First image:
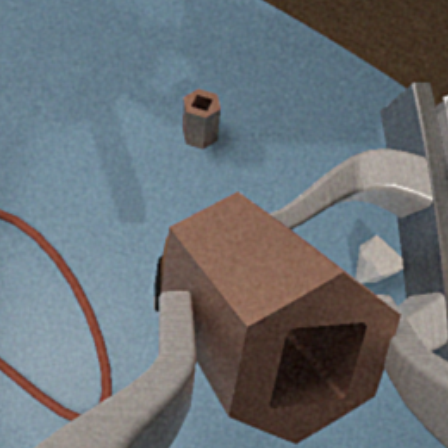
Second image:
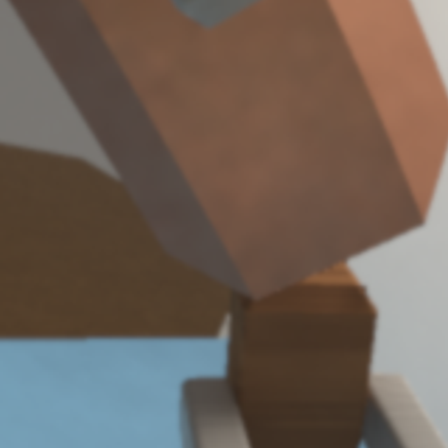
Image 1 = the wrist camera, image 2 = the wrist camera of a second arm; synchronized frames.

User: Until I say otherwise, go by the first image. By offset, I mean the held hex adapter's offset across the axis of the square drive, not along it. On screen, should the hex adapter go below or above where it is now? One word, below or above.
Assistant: above

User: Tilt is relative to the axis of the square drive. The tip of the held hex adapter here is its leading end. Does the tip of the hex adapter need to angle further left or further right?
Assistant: Further right

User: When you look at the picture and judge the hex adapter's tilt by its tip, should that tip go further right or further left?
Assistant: The tip should go further right.

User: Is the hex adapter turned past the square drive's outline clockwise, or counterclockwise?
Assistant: clockwise

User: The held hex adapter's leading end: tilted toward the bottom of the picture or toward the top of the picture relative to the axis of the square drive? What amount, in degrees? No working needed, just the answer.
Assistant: 29 degrees up

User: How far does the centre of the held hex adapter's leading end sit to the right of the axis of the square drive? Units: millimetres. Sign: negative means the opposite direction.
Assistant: +5.0

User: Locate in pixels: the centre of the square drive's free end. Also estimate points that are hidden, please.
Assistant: (196, 263)

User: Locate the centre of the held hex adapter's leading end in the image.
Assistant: (226, 262)

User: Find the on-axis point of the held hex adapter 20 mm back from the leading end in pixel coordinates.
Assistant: (269, 310)

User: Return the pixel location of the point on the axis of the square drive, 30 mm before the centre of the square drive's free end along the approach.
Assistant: (212, 243)

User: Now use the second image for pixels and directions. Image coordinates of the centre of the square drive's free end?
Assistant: (303, 269)

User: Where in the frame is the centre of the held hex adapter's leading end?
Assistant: (312, 188)

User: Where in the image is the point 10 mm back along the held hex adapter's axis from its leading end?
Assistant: (265, 95)

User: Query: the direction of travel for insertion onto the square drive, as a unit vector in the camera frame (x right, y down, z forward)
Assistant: [0.00, 0.95, 0.30]

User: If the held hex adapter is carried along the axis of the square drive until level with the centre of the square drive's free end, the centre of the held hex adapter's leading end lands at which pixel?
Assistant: (304, 287)

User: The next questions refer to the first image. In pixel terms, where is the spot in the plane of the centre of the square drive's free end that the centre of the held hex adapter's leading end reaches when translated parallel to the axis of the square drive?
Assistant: (220, 267)

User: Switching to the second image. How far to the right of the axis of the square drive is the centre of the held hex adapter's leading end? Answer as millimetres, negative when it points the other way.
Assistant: +0.3

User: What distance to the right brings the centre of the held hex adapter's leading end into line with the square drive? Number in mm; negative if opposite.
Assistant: -0.3
